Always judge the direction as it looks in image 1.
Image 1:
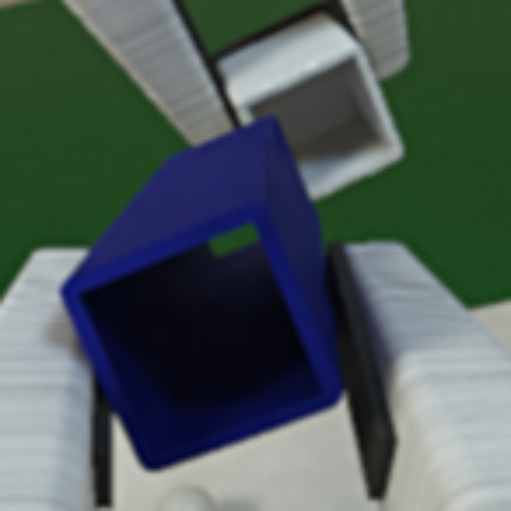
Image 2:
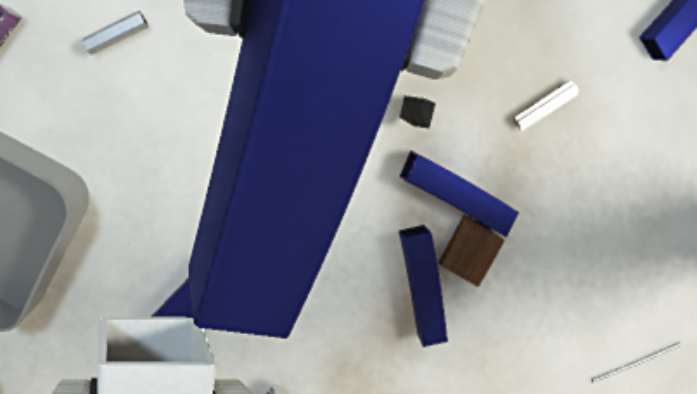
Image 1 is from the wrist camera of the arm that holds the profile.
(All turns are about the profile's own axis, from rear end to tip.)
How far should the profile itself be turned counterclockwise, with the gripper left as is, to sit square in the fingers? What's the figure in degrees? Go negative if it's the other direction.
-23
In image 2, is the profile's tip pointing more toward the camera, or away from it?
Away
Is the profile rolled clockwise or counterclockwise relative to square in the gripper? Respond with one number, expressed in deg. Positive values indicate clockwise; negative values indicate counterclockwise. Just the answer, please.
-23
